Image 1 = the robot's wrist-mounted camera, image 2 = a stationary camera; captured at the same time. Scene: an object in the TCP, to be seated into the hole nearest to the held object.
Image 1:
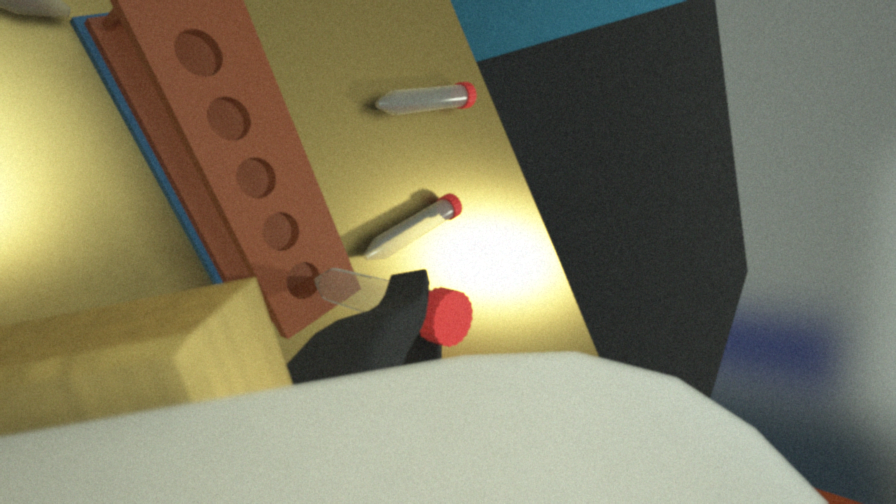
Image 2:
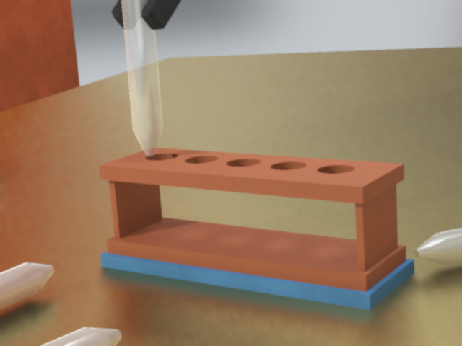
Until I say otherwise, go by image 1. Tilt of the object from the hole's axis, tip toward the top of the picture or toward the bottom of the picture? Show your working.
Tip at (318, 280)
50 mm back along its center line: (393, 301)
If it were straight, that would be at (396, 295)
The difference has a component of 6.5 px toward the bottom of the picture
At about 2.98 px/mm, that's 6.5 / 2.98 = 2.2 mm
Its tail end leans asin(2.2 / 50) = 3° that way, so its tip points toward the top of the picture
Final answer: Up
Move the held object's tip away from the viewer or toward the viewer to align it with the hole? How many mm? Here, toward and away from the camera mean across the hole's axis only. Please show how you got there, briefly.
Image 1: tip at (318, 280), hole at (303, 280)
Image 2: tip at (150, 155), hole at (161, 156)
Let g be the gap along the axis, d the offset away from image 1's camera, and s the offset downward in image 1
s ≈ -1.1 mm
In image 1 it looks 5.5 mm out along the axis: 0.5 g + 0.86 d = 5.5
In image 2 it looks 1.0 mm out along the axis: 0.98 g - 0.04 d + 0.2 s = 1.0
Solving: g = 1.5 mm, d = 5.5 mm
Final answer: Toward, 5.5 mm
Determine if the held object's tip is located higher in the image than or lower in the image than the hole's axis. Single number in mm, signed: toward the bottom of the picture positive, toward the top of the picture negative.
-1.1
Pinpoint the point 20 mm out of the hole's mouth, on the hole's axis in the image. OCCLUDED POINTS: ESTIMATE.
(331, 286)
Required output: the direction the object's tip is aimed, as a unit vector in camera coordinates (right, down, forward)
[-0.70, -0.10, 0.70]
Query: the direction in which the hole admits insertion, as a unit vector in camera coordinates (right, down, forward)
[-0.72, -0.06, 0.69]
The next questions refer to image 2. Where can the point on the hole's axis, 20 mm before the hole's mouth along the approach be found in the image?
(157, 113)
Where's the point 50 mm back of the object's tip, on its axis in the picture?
(140, 44)
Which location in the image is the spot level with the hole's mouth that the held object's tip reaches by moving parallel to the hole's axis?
(150, 158)
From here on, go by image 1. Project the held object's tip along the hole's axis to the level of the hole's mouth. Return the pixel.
(316, 280)
